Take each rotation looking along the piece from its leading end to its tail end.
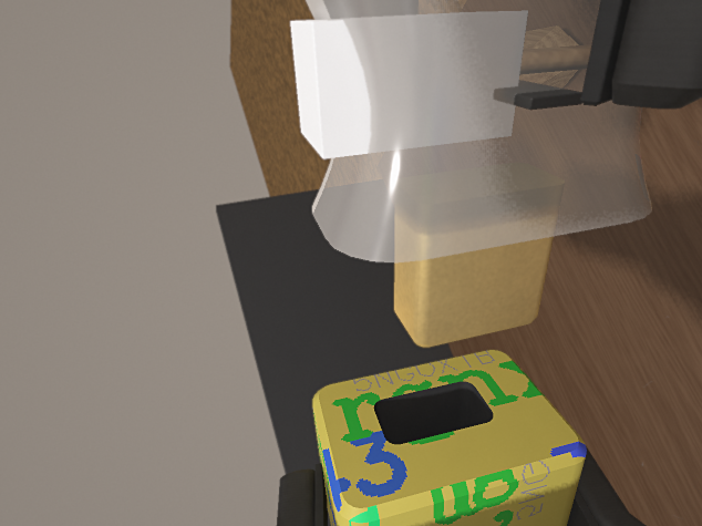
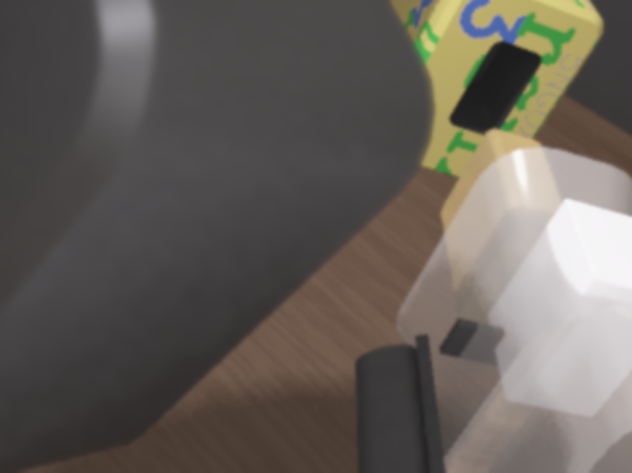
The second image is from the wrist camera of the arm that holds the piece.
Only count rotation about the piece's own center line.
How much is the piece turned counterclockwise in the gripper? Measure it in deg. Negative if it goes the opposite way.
26
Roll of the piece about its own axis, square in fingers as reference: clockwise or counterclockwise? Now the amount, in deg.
26° counterclockwise
